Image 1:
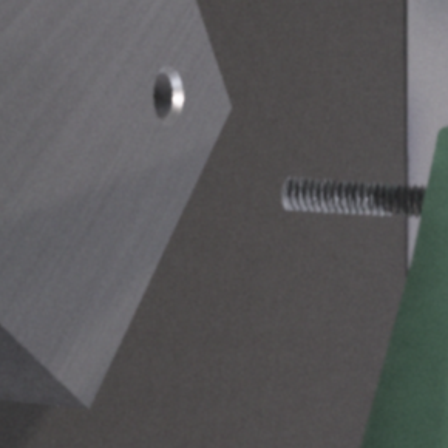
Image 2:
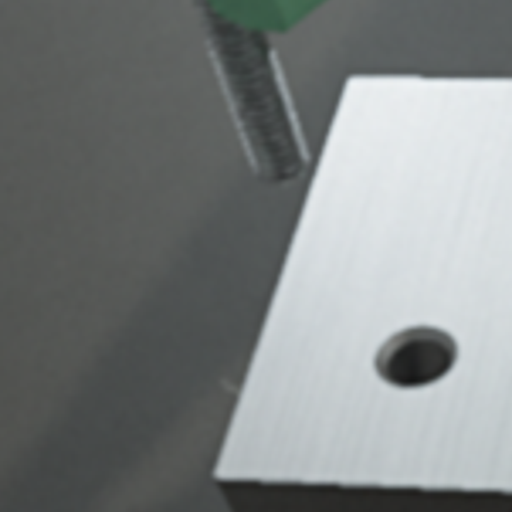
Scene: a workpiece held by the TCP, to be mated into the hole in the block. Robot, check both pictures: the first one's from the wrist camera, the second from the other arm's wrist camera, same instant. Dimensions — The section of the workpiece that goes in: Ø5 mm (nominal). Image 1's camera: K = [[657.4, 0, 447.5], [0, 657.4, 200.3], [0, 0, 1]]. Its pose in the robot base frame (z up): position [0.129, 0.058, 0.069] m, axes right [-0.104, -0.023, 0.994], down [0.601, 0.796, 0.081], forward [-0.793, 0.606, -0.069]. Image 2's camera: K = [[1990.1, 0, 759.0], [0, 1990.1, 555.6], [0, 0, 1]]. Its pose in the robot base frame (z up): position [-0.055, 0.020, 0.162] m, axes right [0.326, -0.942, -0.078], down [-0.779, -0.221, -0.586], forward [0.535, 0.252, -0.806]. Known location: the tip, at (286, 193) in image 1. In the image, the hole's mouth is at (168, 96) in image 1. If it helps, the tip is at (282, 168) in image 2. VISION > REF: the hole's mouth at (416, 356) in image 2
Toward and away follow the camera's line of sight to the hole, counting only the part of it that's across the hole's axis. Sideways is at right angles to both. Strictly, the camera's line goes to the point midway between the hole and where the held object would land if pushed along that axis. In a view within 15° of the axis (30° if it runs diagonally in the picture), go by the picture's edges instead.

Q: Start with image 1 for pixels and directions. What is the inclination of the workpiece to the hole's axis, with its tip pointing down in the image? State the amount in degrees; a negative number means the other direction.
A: 1
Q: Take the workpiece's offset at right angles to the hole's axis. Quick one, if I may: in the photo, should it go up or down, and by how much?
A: Up, 13 mm
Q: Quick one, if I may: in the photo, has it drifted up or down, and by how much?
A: Down, 13 mm
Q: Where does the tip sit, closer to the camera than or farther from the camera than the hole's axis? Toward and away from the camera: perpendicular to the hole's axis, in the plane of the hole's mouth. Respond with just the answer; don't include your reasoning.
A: Farther
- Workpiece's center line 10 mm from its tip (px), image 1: (355, 197)
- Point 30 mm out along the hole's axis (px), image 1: (378, 111)
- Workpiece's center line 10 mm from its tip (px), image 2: (253, 84)
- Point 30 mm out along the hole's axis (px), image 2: (338, 116)
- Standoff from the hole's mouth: 17 mm
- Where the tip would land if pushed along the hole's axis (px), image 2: (329, 296)
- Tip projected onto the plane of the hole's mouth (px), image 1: (172, 184)
